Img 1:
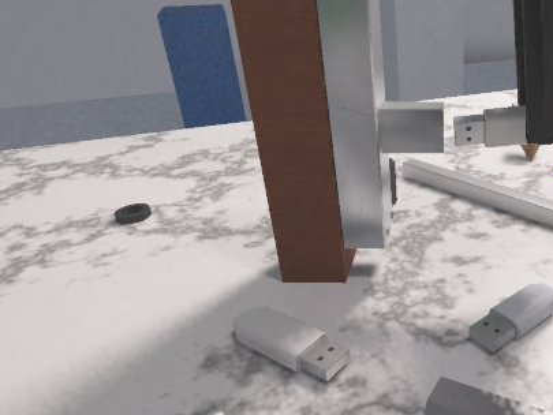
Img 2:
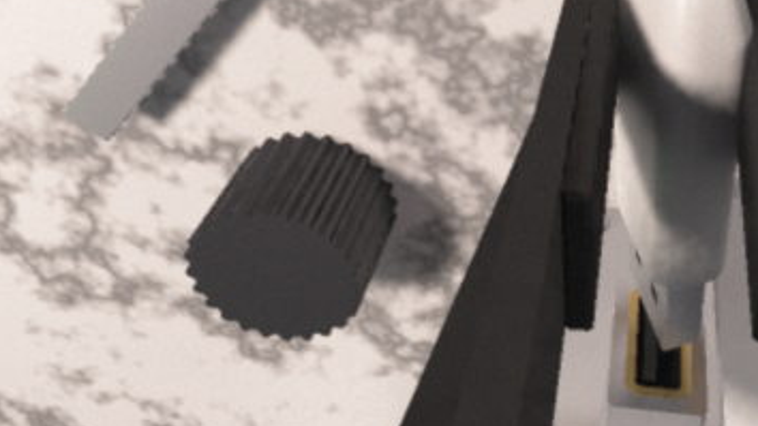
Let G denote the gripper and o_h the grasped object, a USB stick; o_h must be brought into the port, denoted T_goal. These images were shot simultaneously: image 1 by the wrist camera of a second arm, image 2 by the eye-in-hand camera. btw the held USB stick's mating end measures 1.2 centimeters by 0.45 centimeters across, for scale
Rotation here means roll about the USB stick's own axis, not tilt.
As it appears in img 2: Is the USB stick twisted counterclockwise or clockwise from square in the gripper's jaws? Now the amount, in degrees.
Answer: 21.1 deg counterclockwise
